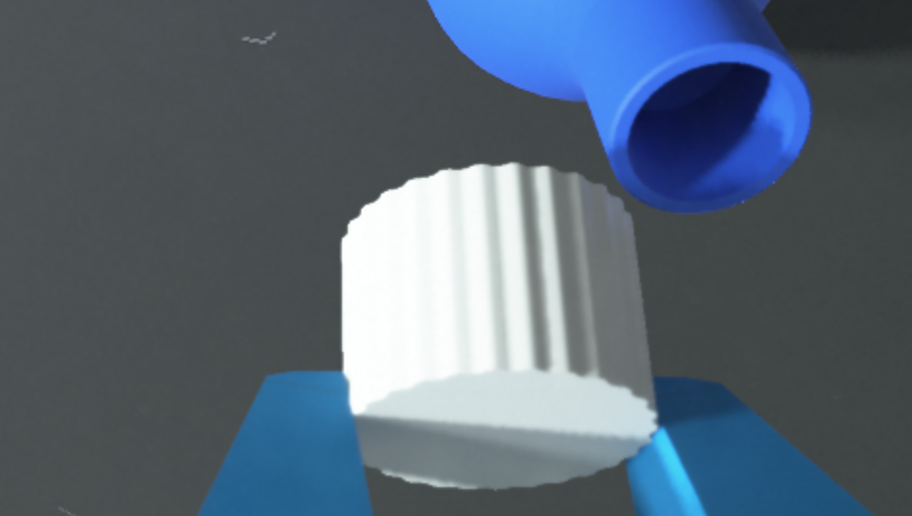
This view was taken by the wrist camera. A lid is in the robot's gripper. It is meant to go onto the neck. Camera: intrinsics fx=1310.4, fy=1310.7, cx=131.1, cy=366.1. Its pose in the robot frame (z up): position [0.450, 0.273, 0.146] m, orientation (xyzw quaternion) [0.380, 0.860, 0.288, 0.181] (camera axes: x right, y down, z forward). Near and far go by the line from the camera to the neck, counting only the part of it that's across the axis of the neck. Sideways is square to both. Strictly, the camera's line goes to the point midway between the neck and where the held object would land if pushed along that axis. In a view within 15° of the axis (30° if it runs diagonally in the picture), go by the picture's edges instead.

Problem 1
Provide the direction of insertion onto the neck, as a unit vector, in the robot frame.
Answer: [0.00, 0.00, -1.00]
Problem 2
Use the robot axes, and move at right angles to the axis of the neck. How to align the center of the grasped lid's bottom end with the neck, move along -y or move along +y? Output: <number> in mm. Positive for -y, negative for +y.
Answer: -7
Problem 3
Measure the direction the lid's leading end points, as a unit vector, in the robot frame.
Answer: [-0.30, -0.29, -0.91]
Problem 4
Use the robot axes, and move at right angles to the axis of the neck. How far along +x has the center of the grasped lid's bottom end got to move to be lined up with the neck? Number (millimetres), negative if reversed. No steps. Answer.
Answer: -16
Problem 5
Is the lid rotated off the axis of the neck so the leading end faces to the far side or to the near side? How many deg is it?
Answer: near side, 22.6°
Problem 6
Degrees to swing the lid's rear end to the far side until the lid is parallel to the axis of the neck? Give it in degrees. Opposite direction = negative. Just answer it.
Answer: -22.6
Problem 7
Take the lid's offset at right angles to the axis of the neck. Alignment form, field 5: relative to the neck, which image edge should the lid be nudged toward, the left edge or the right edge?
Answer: Right edge
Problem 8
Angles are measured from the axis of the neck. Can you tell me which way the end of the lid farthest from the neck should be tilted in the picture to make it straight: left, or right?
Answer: Right
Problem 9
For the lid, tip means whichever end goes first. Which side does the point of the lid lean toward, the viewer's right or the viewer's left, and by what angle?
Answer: The viewer's right, 9.8°
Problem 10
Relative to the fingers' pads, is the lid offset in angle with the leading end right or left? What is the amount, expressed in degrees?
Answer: right, 2.5°
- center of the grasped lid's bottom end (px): [483, 244]
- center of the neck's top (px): [709, 134]
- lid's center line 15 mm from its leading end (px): [495, 428]
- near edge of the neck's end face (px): [687, 53]
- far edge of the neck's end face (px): [730, 209]
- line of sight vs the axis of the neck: 33.7°
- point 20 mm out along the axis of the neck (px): [790, 295]
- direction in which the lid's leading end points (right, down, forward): [0.06, -0.90, 0.44]
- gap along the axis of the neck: 5 mm
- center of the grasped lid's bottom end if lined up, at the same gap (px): [725, 166]
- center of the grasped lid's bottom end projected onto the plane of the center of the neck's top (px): [477, 212]
